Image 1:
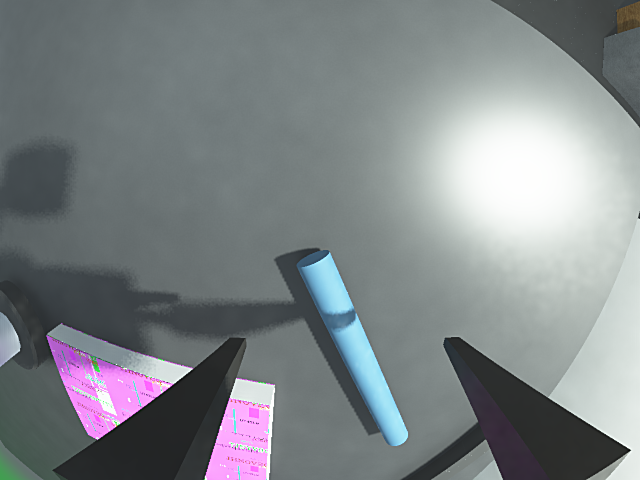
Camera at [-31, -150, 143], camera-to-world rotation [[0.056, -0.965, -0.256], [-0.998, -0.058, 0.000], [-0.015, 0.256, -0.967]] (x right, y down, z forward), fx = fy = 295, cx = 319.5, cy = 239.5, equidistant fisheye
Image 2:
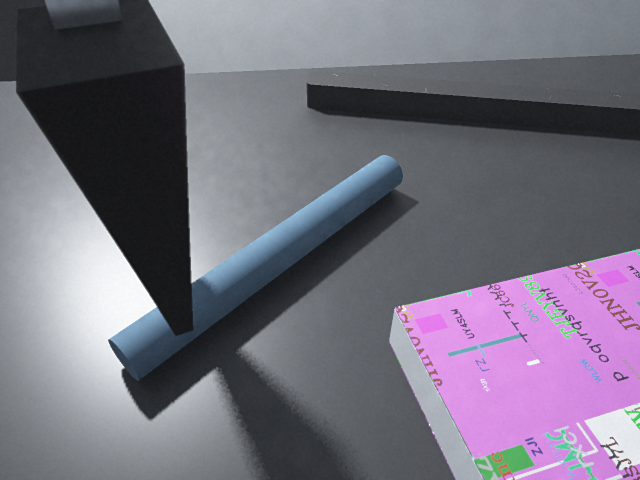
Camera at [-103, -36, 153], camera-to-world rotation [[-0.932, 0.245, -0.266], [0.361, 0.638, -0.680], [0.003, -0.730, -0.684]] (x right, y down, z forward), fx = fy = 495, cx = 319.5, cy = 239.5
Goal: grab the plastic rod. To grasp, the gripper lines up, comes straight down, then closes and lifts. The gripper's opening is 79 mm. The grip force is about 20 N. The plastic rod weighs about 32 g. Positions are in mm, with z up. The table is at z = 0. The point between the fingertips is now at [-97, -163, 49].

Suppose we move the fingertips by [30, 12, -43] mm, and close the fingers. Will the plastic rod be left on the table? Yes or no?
Yes

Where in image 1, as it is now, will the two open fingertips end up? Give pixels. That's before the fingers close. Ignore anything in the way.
[241, 238] and [401, 240]
